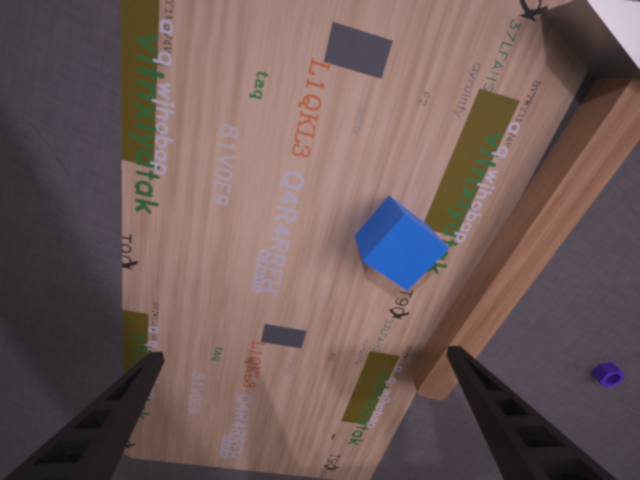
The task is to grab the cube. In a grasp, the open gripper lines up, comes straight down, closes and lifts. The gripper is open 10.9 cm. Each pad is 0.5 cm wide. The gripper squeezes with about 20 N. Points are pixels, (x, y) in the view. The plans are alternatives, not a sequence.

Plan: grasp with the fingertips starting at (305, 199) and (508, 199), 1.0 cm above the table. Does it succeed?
No

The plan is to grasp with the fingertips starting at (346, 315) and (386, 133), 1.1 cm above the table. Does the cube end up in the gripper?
No.

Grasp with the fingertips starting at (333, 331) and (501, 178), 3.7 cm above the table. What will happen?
The fingers miss it, and close on air.

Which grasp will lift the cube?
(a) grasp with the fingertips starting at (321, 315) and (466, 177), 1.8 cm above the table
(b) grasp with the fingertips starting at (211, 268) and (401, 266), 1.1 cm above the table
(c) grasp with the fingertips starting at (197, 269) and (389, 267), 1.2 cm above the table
(a)
